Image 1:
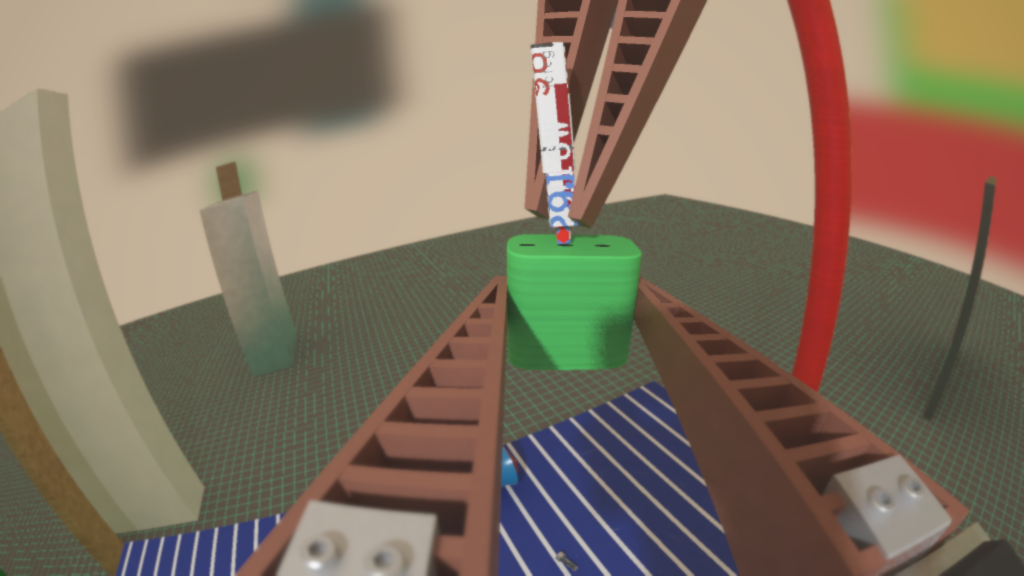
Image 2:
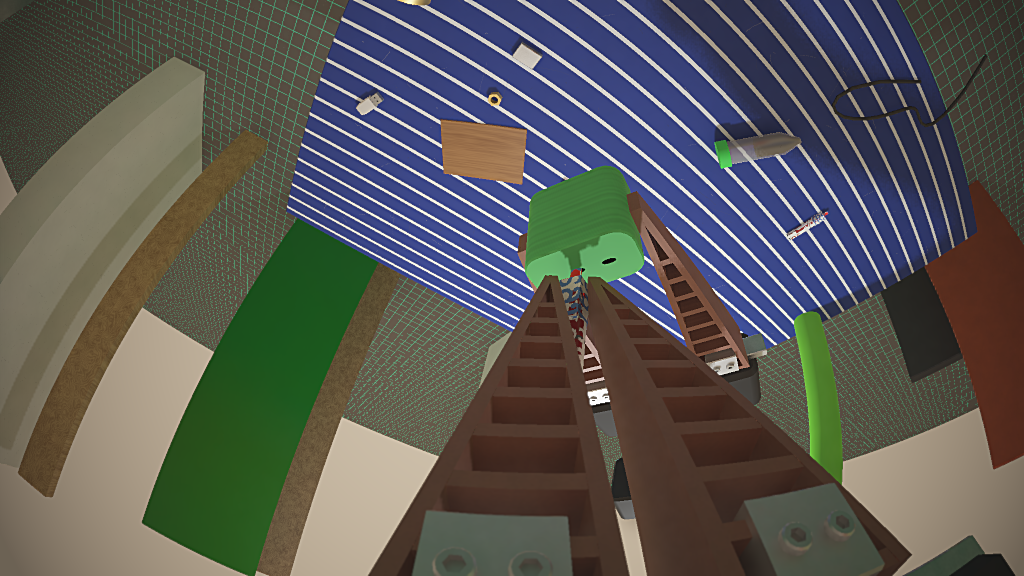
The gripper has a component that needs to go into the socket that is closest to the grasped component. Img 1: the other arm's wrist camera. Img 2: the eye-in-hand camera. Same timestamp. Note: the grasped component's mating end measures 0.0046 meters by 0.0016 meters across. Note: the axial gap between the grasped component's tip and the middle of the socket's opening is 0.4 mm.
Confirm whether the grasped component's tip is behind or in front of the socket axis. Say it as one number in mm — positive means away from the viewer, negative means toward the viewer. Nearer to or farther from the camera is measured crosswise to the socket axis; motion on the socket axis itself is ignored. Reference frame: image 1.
+1.3

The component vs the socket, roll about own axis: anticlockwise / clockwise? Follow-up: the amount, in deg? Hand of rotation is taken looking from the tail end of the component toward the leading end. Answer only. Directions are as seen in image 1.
0°

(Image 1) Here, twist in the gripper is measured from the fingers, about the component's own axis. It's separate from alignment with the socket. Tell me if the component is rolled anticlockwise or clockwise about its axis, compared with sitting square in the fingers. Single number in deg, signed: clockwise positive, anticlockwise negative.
-32

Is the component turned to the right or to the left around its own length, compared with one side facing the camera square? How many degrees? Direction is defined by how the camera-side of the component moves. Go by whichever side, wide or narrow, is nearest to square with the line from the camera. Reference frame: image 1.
Can't tell exactly from this view: probably between 21° left and 12° right. A closer look or another angle would help.
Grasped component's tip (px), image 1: (564, 242)
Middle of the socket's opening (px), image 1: (565, 245)
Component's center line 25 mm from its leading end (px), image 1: (558, 166)
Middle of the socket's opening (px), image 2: (578, 271)
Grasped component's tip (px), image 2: (576, 270)
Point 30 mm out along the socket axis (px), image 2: (580, 339)
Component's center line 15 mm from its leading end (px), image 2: (573, 302)
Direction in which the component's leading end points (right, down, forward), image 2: [0.16, -0.79, 0.59]
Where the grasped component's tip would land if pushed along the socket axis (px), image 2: (576, 269)
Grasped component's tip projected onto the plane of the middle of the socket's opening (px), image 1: (564, 244)

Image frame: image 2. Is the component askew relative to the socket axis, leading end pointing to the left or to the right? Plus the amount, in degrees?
5° right

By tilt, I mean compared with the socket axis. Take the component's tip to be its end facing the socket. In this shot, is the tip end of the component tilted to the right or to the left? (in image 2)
It's tilted to the right.
